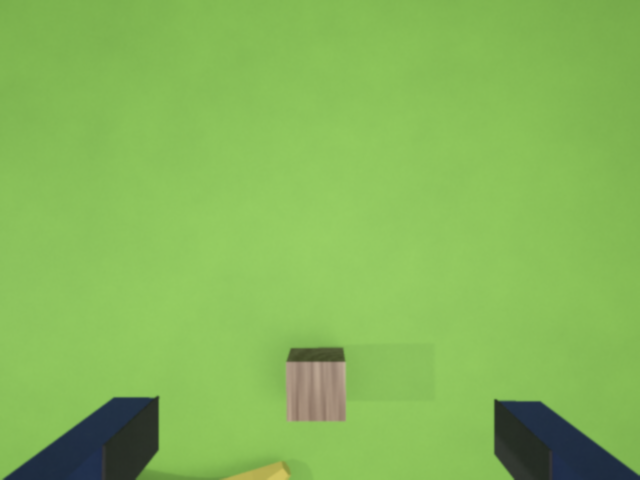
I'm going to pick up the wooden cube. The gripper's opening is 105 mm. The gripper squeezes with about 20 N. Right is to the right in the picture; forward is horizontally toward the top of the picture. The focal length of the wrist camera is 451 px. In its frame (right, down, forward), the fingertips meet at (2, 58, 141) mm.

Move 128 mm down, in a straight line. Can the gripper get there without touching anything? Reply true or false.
true
